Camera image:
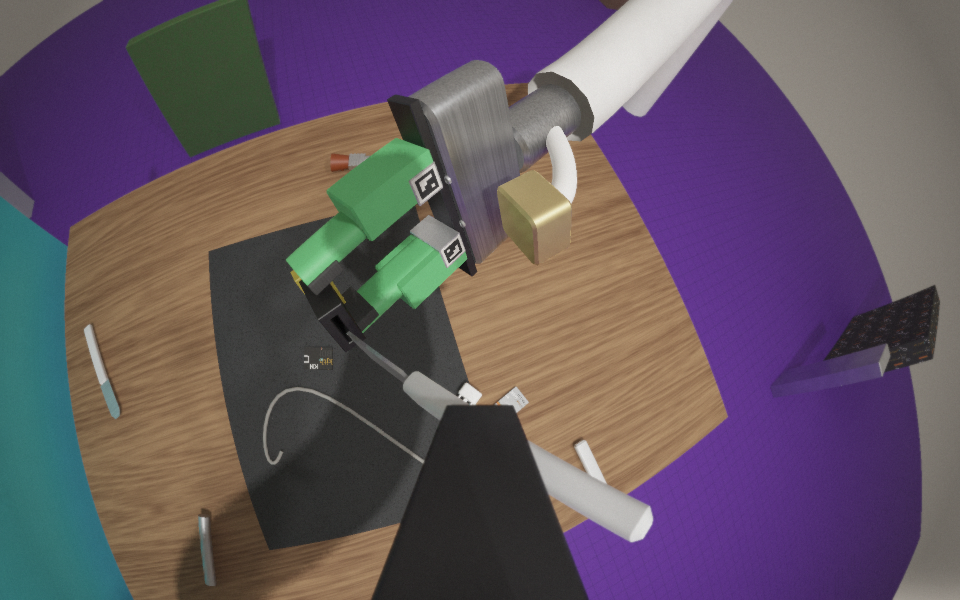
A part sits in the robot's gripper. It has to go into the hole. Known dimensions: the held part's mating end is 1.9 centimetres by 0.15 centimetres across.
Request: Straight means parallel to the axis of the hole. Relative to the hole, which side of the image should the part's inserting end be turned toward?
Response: Right

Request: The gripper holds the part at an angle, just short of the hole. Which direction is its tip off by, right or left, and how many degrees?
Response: Left, 11 degrees

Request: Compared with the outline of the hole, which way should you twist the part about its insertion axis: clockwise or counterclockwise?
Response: Twist it clockwise.

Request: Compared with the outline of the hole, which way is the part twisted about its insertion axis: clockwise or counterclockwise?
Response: It's twisted counterclockwise.

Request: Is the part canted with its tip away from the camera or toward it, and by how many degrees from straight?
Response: Tip away from the camera, 18°

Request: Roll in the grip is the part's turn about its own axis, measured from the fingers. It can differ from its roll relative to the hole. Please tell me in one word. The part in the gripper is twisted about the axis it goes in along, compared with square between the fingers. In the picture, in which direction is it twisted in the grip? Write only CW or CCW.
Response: CCW

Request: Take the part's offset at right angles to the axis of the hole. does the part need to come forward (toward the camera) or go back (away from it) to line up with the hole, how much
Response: back, 4.1 mm

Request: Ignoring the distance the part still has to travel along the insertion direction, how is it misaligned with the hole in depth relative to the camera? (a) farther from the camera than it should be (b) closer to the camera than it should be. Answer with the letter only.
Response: b
